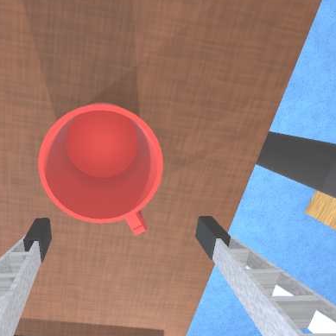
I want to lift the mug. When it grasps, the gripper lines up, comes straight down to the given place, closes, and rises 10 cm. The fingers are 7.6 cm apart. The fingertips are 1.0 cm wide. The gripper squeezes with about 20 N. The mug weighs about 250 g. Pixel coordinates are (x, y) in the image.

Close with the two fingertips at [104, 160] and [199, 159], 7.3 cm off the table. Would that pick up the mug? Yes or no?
Yes
